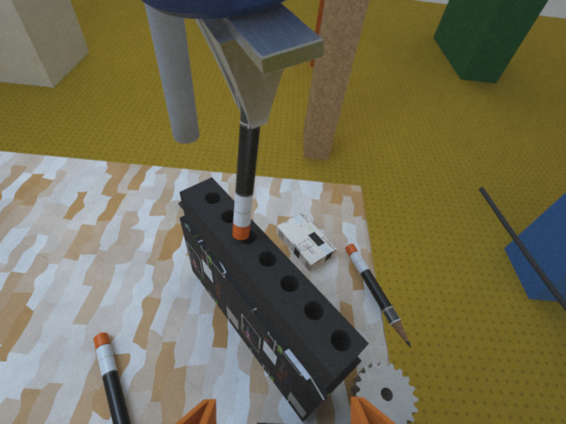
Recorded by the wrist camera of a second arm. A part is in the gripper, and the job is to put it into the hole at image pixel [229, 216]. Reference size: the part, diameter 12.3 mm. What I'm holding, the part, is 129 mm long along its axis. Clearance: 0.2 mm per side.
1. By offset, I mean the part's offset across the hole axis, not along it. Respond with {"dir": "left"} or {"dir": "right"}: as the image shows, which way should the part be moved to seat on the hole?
{"dir": "left"}
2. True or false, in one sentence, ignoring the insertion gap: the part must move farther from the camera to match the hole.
True, it must move farther from the camera.
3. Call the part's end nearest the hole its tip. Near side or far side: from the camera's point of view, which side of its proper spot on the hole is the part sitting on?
Near side
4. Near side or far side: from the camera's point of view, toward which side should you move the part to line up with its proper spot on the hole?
Far side
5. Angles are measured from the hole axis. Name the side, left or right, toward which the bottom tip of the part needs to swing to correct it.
right
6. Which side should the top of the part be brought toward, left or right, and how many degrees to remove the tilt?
Left, 4.8°
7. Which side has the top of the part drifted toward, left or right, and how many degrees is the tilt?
Right, 4.8°
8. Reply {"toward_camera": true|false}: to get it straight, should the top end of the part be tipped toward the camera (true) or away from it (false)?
{"toward_camera": true}
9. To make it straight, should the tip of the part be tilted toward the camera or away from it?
The tip should be tilted 14.1° away from the camera.
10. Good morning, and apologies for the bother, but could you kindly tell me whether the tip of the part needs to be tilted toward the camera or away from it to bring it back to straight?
Away
